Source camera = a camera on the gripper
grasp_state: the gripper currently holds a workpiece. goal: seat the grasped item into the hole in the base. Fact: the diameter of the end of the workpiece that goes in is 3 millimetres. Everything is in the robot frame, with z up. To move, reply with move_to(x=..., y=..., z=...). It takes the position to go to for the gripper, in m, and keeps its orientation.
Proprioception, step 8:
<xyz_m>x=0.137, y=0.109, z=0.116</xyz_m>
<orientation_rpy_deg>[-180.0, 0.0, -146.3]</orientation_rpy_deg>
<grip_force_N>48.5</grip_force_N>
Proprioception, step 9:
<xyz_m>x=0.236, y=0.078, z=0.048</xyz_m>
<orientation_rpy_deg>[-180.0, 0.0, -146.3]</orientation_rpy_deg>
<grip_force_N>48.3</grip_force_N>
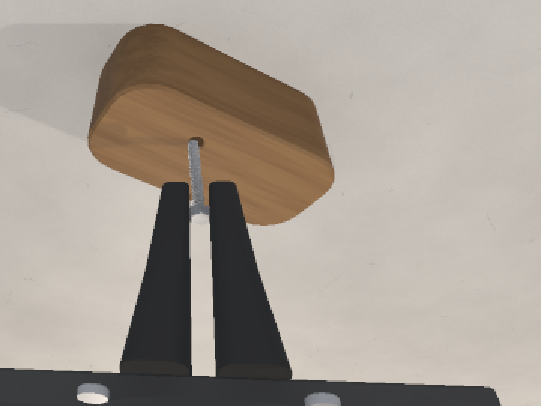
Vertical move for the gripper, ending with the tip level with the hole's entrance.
move_to(x=0.236, y=0.078, z=0.048)
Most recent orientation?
[-180.0, 0.0, -146.3]
